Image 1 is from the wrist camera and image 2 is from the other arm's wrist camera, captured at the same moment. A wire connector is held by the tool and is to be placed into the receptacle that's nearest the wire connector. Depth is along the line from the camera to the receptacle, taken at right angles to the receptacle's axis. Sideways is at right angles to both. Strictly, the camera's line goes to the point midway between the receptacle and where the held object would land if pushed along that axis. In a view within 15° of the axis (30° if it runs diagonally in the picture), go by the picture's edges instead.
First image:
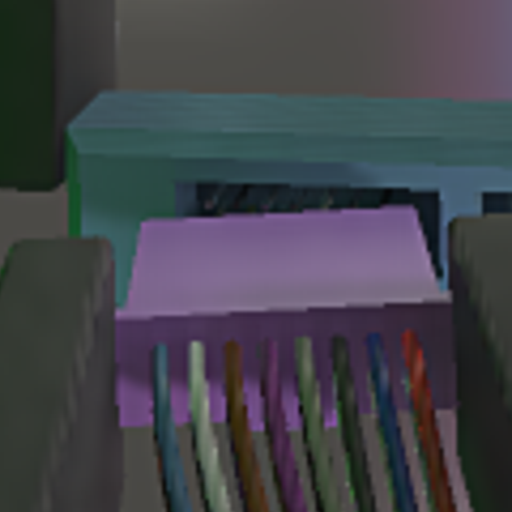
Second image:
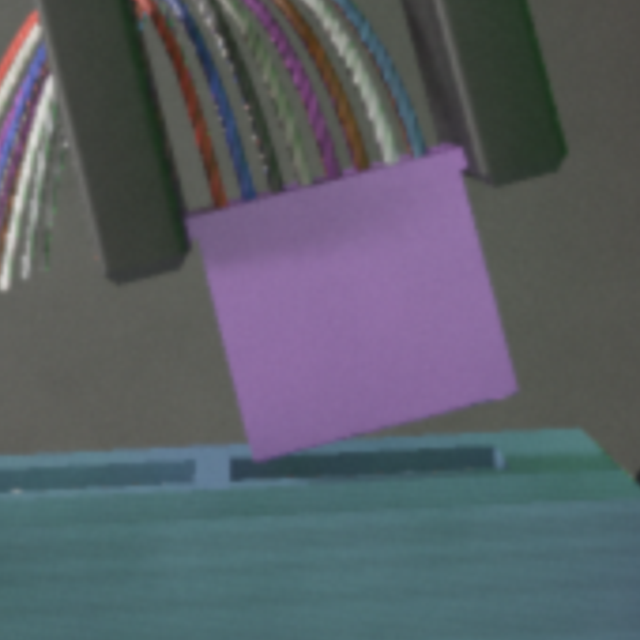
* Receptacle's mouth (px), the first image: [306, 229]
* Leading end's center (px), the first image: [280, 255]
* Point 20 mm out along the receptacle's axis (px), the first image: [269, 309]
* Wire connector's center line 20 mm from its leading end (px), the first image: [284, 340]
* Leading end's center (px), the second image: [381, 418]
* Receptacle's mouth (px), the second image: [365, 462]
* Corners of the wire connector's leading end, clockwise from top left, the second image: [251, 442], [500, 376], [518, 393], [254, 464]
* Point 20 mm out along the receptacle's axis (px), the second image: [354, 260]
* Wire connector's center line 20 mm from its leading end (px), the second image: [332, 225]
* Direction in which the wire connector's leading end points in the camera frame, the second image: [0.25, 0.97, -0.08]
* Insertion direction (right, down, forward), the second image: [0.05, 1.00, -0.09]
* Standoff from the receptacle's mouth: 4 mm
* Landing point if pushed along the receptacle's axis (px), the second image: [383, 458]
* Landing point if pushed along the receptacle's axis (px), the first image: [287, 241]

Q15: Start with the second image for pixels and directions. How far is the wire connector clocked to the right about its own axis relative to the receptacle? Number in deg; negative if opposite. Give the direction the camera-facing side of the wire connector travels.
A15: +1

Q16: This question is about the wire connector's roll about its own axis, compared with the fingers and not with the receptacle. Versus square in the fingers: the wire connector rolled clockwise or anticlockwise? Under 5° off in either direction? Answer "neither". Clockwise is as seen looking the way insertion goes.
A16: neither

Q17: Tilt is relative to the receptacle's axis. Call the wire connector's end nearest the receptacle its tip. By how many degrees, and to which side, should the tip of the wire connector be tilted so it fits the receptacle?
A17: 11° to the left

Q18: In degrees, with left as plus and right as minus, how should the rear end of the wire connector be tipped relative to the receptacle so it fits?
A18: -11°

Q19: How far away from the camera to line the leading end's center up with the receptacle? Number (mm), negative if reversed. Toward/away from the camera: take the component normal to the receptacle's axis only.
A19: -1

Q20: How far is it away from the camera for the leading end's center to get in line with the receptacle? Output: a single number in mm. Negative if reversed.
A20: -1

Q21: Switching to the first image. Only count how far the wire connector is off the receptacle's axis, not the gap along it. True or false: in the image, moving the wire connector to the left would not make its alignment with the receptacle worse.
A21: False

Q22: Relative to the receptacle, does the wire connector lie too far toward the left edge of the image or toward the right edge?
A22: It lies too far toward the left edge.

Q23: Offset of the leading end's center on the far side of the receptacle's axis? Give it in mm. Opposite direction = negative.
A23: +2

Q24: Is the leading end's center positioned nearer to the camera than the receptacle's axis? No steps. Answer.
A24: No
